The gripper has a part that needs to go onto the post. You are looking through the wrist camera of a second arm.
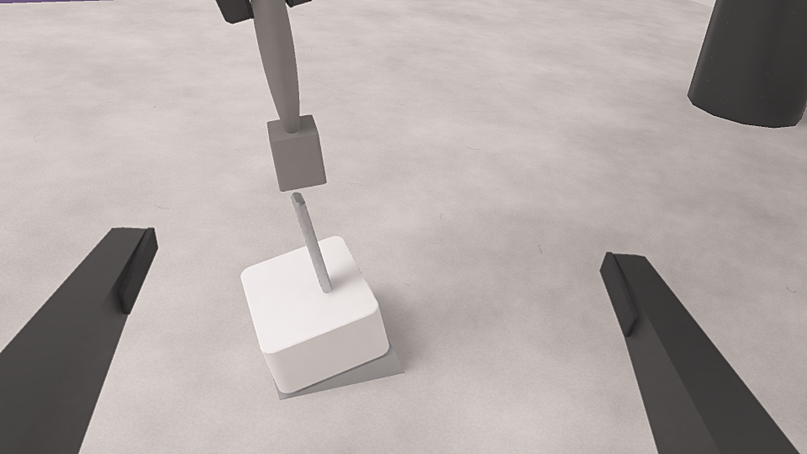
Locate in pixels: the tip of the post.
(297, 197)

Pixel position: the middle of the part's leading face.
(301, 176)

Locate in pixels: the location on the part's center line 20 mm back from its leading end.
(288, 108)

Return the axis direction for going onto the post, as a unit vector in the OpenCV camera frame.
[0.17, 0.79, 0.59]

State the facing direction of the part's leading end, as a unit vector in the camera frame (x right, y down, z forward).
[0.10, 0.87, 0.48]

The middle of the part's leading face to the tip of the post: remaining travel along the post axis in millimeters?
6.1 mm

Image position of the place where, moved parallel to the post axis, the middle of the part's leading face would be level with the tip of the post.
(306, 193)

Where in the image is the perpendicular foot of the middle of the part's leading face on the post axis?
(291, 179)

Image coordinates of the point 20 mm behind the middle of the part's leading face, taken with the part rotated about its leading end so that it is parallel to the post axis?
(281, 113)

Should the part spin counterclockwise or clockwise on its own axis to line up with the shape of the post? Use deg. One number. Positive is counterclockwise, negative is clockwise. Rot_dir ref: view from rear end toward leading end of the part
6.9

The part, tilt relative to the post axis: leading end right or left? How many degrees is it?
6.2 deg left

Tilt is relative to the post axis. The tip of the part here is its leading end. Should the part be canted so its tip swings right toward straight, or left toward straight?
Right

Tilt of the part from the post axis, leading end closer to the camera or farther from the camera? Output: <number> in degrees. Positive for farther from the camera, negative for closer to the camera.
-7.1

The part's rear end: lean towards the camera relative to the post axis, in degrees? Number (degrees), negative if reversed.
-7.1
